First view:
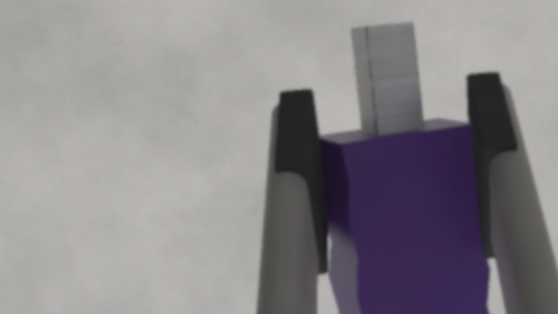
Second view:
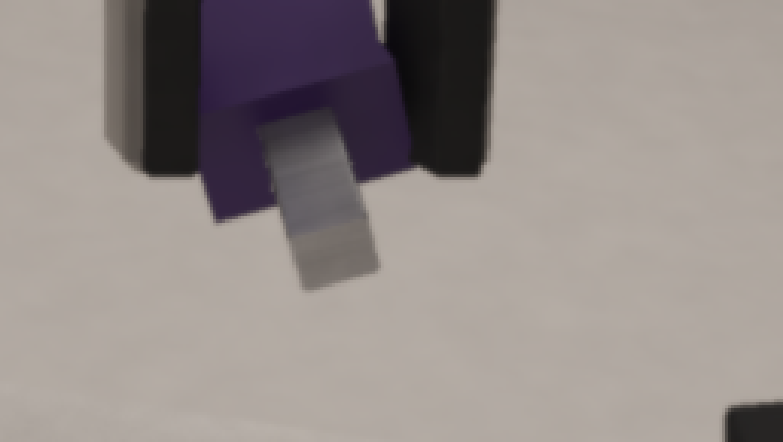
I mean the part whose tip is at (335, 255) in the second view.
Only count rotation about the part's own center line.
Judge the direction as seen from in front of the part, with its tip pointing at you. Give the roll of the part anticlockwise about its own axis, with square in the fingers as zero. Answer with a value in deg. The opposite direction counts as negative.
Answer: +20
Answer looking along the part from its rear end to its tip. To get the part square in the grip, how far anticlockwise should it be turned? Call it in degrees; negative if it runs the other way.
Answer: +20
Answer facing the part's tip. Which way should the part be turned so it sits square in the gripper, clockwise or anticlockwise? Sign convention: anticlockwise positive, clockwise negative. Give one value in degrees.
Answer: -20
